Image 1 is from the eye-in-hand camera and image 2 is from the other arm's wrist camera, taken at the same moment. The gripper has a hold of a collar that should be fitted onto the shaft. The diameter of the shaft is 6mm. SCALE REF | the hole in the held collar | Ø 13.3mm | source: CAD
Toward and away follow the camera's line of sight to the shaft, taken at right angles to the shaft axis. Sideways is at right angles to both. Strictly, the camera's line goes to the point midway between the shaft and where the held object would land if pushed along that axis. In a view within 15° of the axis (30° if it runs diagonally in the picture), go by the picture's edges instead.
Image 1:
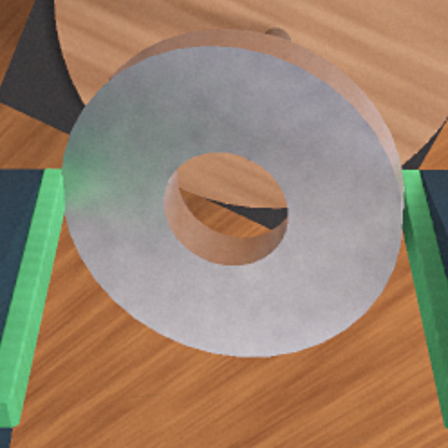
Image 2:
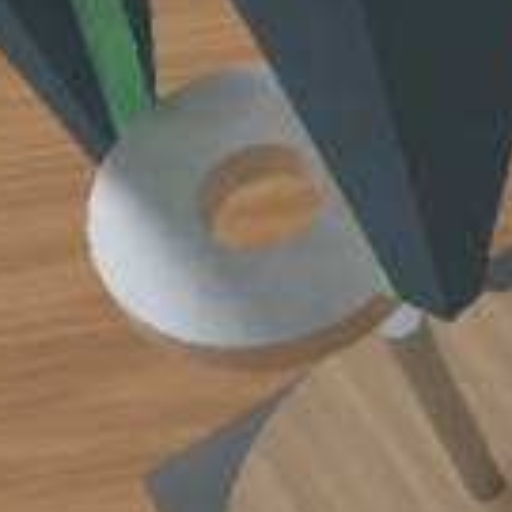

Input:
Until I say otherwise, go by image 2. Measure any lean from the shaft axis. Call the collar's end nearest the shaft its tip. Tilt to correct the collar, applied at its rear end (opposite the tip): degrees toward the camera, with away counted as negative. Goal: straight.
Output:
-4°
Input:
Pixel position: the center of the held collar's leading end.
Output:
(272, 226)
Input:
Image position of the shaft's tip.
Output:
(398, 317)
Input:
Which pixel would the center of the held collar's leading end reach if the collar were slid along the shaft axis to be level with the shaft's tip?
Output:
(359, 370)
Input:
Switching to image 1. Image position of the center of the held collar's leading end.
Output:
(236, 184)
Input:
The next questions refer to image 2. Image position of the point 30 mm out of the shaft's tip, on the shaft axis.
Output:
(325, 176)
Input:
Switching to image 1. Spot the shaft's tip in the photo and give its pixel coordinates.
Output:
(257, 143)
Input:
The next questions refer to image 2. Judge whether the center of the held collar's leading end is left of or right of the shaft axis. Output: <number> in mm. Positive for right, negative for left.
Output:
-7.7
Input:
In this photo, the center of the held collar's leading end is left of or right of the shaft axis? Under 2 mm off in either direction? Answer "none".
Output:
Left
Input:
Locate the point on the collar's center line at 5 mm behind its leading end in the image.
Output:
(261, 199)
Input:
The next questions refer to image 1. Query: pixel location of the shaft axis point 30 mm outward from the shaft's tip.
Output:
(238, 247)
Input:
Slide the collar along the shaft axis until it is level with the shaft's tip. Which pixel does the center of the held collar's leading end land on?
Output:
(257, 86)
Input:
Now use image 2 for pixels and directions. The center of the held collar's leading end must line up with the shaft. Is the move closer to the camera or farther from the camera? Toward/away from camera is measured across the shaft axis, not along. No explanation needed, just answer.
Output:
Farther
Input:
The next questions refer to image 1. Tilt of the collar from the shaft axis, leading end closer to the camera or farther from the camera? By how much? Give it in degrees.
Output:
4° closer
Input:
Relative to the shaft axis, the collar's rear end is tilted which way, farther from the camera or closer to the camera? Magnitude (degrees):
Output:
4° farther
